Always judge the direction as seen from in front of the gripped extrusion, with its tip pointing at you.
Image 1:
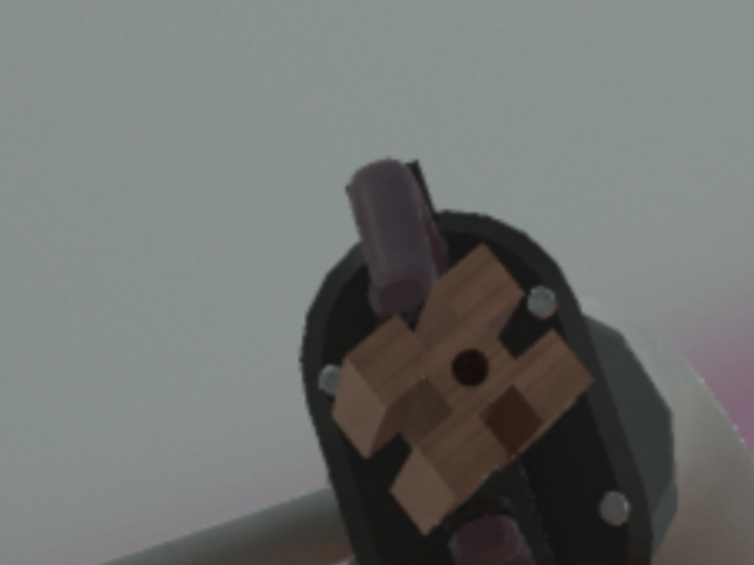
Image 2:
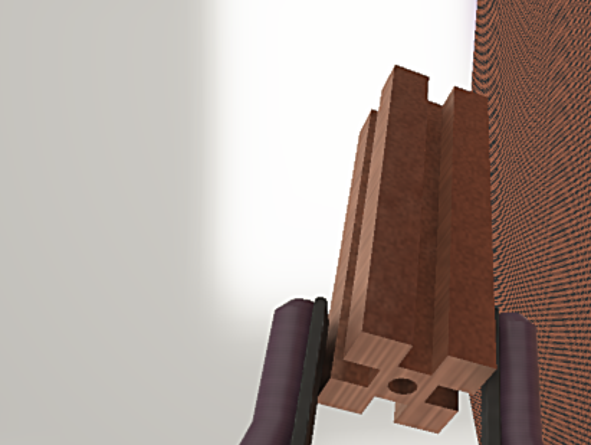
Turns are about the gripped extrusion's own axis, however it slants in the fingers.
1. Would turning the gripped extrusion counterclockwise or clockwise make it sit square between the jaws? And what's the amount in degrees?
clockwise, 20°
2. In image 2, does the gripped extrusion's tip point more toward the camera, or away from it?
away
